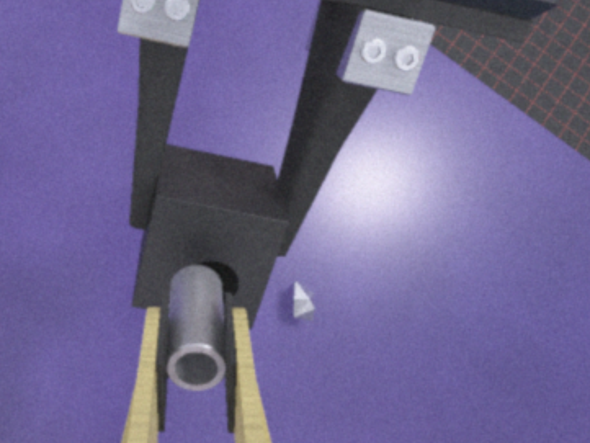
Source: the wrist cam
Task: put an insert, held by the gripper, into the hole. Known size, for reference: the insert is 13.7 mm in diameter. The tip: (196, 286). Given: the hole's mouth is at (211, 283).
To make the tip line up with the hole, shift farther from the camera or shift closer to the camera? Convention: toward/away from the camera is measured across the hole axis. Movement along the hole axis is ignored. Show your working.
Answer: Tip at (196, 286), hole at (211, 283)
Gap along the axis ≈ 8.7 mm
Pushed straight in, it lands at (196, 267)
Its miss has a component of 16.3 px closer to the camera
Scale that way ≈ 2.87 px/mm
Offset = 16.3 / 2.87 = 5.7 mm
=> farther
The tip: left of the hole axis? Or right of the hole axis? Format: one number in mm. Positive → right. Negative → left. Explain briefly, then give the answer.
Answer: Tip at (196, 286), hole at (211, 283)
Gap along the axis ≈ 8.7 mm
Pushed straight in, it lands at (196, 267)
Its miss has a component of 15.2 px left
Scale that way ≈ 3.51 px/mm
Offset = 15.2 / 3.51 = 4.3 mm
=> -4.3
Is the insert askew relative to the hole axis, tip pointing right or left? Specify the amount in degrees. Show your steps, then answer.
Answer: Tip at (196, 286)
30 mm back along its center line: (196, 367)
If it were straight, that would be at (196, 370)
The difference has a component of 0.4 px right
At about 4.47 px/mm, that's 0.4 / 4.47 = 0.1 mm
Its tail end leans asin(0.1 / 30) = 0° that way
=> 0°
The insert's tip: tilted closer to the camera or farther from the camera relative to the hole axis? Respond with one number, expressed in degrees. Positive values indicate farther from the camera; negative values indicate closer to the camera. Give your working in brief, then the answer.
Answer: If it were straight, the insert would be seen about 38° from end-on
It's seen about 36° from end-on
Its tail end leans 38 - 36 = 2° closer to the camera, so its tip points farther from the camera
=> 2
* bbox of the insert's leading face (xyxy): [170, 265, 221, 307]
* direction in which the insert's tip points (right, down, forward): [0.04, -0.41, 0.91]
